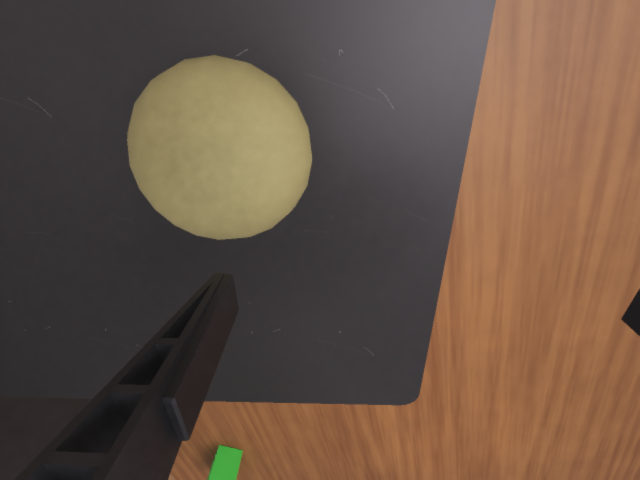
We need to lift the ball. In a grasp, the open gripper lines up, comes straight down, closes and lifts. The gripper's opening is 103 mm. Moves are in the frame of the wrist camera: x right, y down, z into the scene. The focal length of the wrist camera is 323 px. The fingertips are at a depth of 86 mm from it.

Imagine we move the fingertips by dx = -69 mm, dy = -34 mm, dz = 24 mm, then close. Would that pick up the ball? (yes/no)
no

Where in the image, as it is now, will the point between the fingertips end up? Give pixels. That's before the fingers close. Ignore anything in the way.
(202, 183)

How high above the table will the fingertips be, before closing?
68 mm
